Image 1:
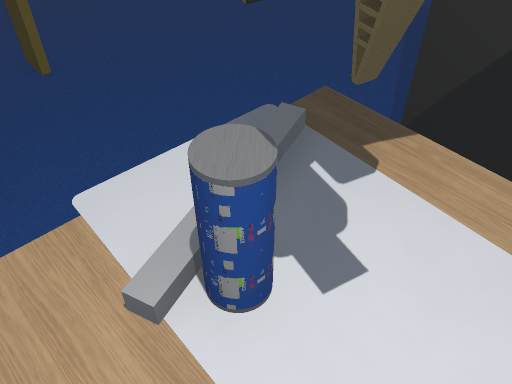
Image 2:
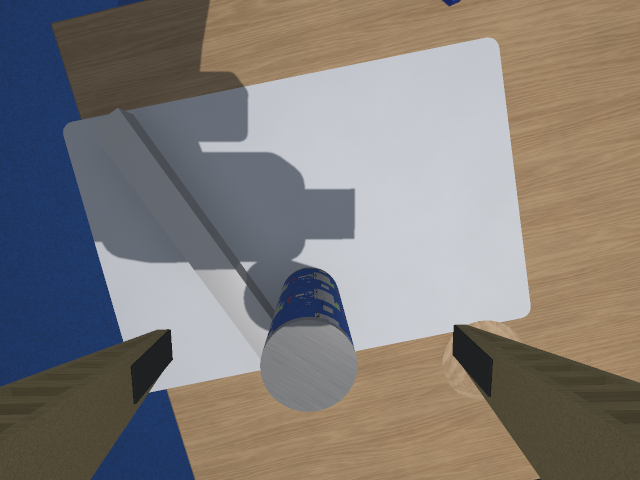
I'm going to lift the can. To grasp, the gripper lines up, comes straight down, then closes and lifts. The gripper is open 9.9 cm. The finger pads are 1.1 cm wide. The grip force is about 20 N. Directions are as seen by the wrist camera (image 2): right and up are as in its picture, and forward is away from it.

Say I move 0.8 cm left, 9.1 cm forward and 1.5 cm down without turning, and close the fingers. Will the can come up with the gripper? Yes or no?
Yes

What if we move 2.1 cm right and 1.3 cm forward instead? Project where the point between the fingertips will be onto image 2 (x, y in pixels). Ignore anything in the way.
(368, 332)

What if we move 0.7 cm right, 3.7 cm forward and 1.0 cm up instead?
(330, 297)

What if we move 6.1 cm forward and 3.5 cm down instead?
(315, 374)

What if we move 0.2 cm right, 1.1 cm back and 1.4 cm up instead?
(318, 308)

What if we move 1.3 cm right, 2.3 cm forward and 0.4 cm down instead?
(345, 336)

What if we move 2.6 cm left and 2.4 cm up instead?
(239, 272)

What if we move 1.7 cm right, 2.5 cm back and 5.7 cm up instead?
(371, 166)

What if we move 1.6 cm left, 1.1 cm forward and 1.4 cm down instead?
(273, 371)
